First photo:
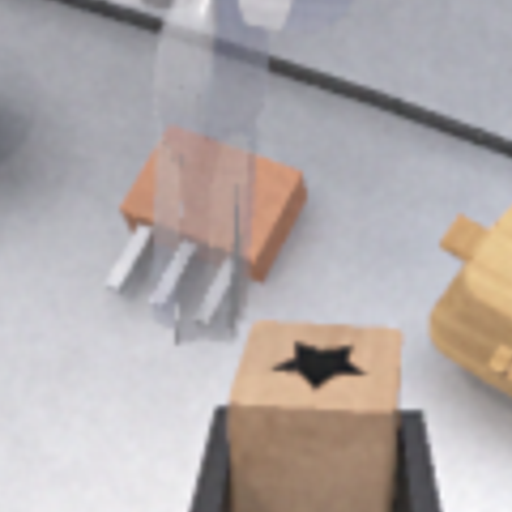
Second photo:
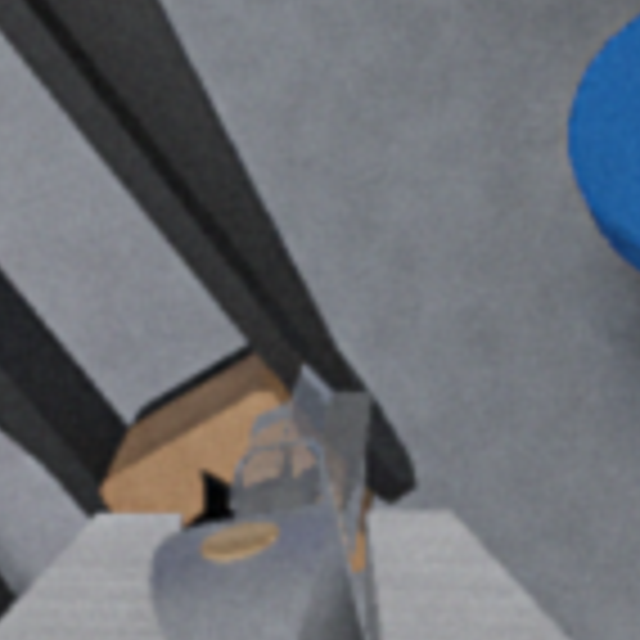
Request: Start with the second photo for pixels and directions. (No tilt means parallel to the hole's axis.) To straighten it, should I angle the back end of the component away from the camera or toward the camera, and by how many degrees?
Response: Toward the camera, 4.5 degrees
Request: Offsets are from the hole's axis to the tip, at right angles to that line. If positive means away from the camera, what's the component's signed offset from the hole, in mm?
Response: -10.4 mm
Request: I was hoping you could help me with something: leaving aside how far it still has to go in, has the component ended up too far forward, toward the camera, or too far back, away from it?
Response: forward
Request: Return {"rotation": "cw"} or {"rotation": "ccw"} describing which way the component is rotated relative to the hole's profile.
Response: {"rotation": "cw"}
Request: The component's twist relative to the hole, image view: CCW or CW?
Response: CW
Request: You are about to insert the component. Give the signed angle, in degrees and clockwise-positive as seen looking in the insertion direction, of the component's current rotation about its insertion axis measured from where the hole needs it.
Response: +18.1°
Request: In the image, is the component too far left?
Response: No
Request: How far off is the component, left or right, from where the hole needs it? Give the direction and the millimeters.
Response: 4.5 mm right
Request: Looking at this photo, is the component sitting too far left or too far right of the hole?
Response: It's sitting too far right.
